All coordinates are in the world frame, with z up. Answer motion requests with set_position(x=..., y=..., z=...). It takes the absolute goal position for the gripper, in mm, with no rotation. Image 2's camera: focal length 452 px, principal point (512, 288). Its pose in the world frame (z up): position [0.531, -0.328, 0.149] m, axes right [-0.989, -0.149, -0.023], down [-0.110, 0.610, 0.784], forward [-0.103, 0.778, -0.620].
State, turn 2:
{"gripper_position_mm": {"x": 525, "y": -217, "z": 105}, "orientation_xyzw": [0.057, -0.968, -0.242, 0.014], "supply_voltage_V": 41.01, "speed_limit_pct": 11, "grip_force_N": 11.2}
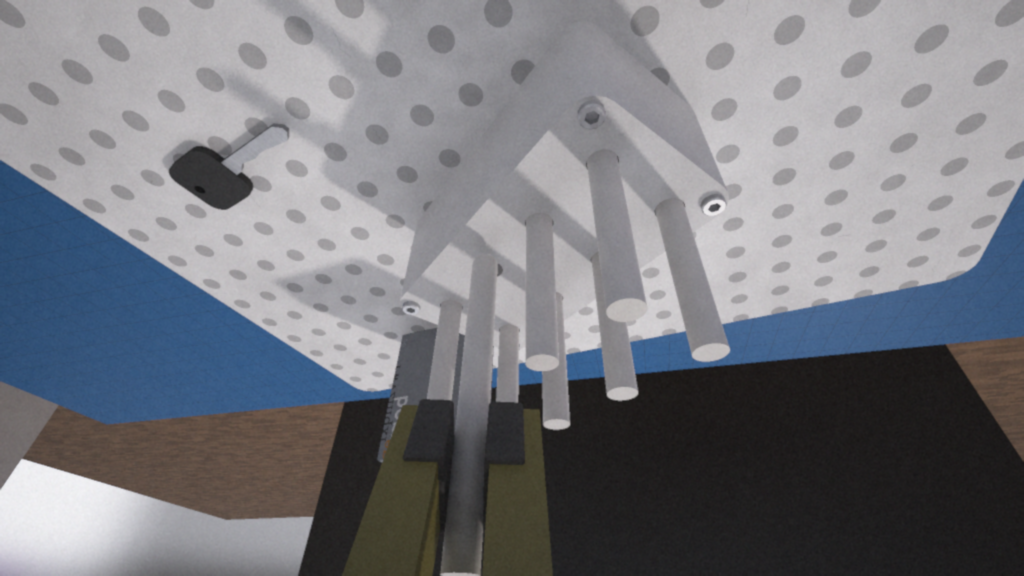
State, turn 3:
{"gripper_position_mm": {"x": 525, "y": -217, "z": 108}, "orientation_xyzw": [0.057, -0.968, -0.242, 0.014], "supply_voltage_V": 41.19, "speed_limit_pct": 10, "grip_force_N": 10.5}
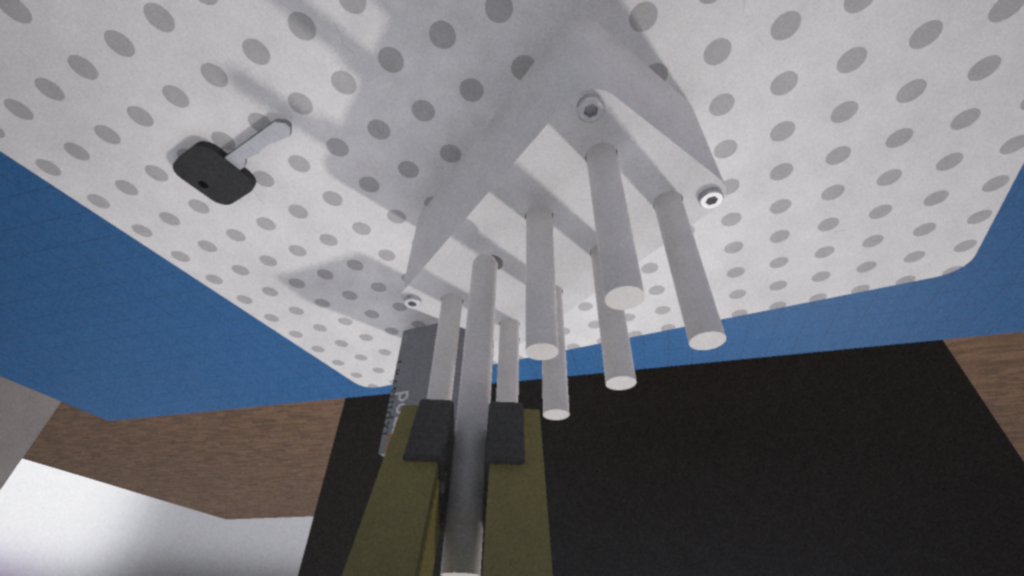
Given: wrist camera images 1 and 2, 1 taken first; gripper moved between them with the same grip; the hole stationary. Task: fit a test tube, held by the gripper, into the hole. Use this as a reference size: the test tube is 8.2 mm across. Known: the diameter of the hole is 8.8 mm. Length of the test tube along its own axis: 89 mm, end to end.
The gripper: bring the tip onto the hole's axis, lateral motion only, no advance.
set_position(x=523, y=-207, z=108)
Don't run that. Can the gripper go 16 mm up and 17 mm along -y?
set_position(x=525, y=-234, z=124)
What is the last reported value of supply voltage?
41.19 V
